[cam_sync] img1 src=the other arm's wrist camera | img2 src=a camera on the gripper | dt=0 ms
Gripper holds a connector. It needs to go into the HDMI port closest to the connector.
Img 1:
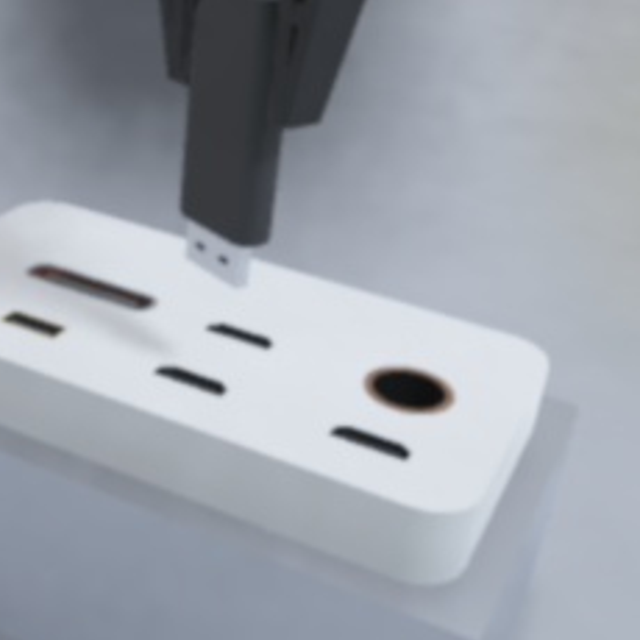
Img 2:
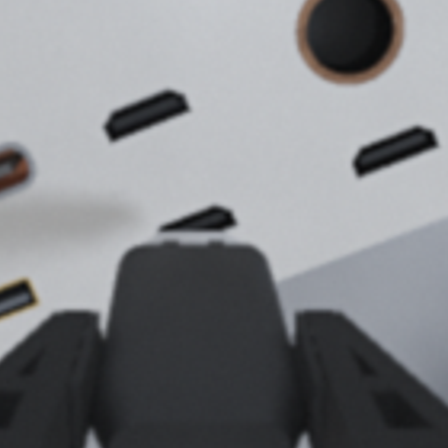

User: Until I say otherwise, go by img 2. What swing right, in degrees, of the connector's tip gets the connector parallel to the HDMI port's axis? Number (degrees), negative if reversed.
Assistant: 1

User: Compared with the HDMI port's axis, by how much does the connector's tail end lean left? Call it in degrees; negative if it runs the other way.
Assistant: -1

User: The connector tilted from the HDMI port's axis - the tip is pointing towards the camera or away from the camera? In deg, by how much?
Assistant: 1° towards

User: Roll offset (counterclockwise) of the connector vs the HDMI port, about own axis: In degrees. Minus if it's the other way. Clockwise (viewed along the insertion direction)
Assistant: -22

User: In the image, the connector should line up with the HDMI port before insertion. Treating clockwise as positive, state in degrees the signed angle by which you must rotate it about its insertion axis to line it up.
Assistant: -22°

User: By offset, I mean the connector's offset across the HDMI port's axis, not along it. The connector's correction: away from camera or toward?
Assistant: Away from the camera.

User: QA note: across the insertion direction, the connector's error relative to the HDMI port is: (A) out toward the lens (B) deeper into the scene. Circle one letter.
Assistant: A

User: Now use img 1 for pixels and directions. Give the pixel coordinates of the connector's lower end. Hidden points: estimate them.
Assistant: (219, 271)

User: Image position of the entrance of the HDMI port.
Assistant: (192, 379)

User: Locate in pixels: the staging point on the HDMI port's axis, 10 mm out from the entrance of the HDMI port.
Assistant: (196, 332)

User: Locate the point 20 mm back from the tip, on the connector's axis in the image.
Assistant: (229, 167)

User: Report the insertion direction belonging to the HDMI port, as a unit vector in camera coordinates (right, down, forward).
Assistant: [-0.09, 0.88, 0.46]

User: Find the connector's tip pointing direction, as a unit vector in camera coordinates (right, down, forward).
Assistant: [-0.09, 0.87, 0.48]

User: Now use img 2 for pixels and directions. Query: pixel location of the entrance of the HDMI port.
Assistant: (193, 228)

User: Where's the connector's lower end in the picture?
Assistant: (192, 246)

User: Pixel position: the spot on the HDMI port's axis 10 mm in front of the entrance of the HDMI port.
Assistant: (192, 248)

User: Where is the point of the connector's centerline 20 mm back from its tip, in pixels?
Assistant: (194, 305)

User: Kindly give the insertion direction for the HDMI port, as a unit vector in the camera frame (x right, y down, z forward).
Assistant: [0.00, -0.20, 0.98]

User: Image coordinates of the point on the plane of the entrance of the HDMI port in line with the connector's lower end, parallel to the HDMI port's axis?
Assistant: (193, 204)

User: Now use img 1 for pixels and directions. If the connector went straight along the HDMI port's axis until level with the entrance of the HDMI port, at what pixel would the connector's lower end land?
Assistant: (209, 373)

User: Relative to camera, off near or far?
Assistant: Far

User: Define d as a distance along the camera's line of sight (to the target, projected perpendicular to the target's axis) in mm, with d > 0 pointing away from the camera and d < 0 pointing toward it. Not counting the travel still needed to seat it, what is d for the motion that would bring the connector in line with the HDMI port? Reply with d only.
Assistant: -2.7

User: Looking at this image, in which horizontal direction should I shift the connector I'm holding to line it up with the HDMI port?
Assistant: To the left.

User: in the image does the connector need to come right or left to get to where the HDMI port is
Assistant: left
